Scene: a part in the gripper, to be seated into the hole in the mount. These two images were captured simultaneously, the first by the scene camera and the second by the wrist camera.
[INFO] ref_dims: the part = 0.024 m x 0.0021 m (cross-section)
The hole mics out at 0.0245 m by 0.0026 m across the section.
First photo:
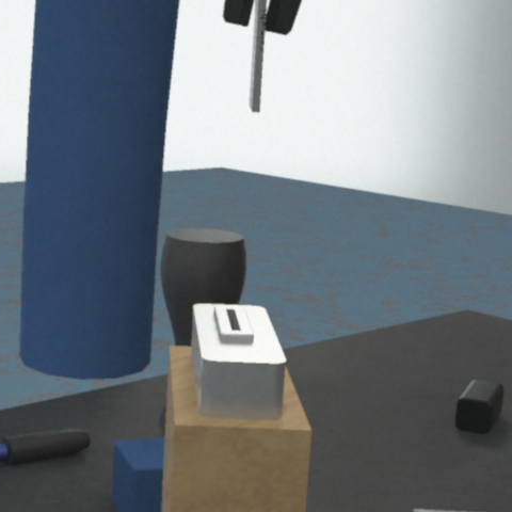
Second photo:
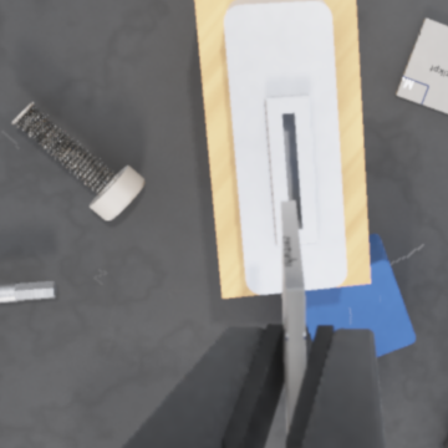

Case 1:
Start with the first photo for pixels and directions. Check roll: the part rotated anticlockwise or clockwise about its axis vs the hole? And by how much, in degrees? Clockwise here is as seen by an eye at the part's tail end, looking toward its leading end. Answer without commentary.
3.1° clockwise
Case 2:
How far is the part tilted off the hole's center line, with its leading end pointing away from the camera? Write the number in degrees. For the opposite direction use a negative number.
0.0
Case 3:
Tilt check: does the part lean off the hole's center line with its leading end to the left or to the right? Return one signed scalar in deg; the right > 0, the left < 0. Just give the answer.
0.0
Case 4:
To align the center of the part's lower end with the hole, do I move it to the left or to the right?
left
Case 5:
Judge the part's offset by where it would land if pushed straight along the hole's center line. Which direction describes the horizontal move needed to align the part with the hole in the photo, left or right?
Left
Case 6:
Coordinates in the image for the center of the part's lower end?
[254, 109]
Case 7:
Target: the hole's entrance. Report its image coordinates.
[233, 319]
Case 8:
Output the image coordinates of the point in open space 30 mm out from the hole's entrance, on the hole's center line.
[239, 210]
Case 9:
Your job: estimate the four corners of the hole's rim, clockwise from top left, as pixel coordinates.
[225, 308], [234, 309], [241, 331], [231, 330]
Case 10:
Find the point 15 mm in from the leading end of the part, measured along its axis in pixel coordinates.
[257, 50]
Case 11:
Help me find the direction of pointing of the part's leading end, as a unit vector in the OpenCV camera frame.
[-0.04, 0.97, 0.23]
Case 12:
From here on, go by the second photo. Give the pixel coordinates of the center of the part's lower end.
[289, 280]
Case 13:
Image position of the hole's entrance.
[292, 172]
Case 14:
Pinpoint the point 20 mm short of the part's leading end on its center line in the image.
[293, 342]
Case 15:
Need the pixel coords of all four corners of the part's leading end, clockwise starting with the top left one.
[280, 200], [295, 200], [297, 357], [283, 358]
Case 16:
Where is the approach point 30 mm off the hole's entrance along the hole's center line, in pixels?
[297, 219]
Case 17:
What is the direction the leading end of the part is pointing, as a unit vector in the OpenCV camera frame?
[-0.18, -0.22, 0.96]
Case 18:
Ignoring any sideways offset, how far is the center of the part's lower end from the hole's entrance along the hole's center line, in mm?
57.0 mm
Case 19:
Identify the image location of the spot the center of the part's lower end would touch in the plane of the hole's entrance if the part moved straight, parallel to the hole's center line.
[281, 172]
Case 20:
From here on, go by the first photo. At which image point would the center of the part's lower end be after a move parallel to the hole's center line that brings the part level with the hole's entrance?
[241, 319]
